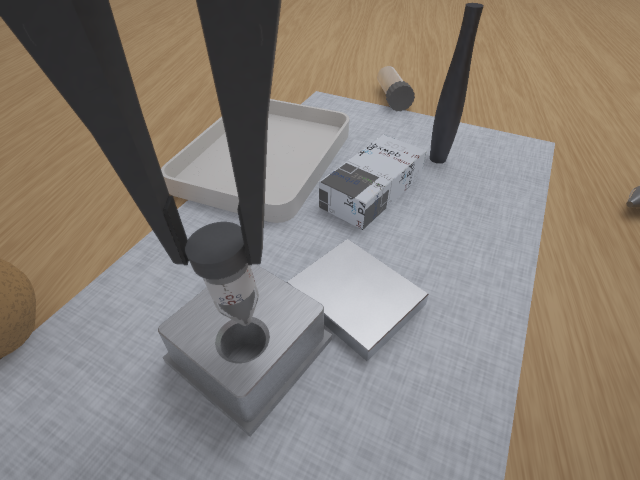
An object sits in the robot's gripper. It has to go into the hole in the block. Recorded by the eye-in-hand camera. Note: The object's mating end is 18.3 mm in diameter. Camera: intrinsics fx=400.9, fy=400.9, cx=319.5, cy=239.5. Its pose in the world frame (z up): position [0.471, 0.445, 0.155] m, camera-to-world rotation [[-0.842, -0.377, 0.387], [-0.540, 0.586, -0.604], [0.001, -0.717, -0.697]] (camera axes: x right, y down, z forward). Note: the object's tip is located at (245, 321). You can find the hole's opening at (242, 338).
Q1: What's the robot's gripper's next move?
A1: Swing the object's rear end 5 deg to the right and 2 deg toward the viewer, pivoting on its tip. Move the object 3.1 mm to the left and 1.4 mm away from the viewer. Then push it straight in.
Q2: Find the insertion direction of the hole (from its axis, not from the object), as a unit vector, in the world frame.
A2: [0.00, 0.00, -1.00]
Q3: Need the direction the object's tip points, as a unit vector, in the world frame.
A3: [-0.08, -0.04, -1.00]
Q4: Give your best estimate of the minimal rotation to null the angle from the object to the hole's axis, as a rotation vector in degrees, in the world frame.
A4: [3, -5, 0]
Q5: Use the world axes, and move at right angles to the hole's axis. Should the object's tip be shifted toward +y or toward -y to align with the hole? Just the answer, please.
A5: +y
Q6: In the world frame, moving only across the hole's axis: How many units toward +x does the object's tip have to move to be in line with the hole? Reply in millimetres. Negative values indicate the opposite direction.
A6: +3.1
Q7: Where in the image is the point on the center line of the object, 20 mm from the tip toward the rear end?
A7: (235, 293)
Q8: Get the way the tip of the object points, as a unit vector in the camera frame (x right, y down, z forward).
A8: [0.09, 0.72, 0.69]
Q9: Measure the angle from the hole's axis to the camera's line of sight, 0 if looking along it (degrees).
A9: 34 deg
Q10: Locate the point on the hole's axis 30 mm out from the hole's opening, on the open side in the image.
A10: (233, 299)
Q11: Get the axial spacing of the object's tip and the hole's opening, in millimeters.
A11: 14.6 mm
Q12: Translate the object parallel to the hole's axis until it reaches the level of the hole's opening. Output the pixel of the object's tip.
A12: (249, 339)
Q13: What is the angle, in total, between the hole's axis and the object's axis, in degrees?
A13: 5 deg
